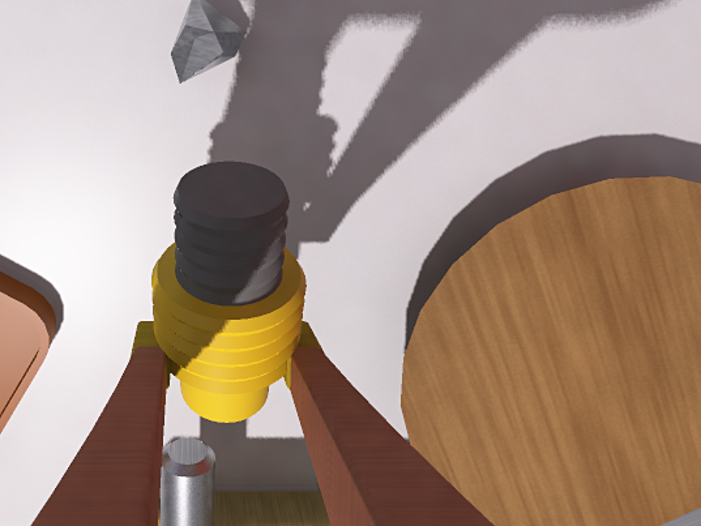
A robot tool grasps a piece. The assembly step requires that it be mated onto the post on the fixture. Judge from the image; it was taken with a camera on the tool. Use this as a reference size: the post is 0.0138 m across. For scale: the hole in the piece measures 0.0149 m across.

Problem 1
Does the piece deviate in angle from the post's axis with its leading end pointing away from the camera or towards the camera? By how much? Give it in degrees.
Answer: 16° away
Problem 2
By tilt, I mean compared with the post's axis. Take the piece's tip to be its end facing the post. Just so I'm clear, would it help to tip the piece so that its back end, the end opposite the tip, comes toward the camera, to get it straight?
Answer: No
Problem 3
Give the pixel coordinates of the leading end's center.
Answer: [224, 386]
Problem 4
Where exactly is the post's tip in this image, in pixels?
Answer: [187, 450]
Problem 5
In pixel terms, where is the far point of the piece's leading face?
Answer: [223, 353]
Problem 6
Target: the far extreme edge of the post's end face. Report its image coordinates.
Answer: [188, 437]
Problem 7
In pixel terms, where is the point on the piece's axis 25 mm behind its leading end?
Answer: [227, 307]
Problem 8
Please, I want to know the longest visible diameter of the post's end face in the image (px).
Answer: 39
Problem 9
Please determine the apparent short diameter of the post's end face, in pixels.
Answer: 27
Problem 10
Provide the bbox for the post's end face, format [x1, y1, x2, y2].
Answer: [167, 437, 207, 464]
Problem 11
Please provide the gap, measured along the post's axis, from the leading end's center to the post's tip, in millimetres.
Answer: 18.7
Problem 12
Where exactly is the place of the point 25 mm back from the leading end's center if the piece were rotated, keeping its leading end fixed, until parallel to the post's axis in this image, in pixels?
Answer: [226, 290]
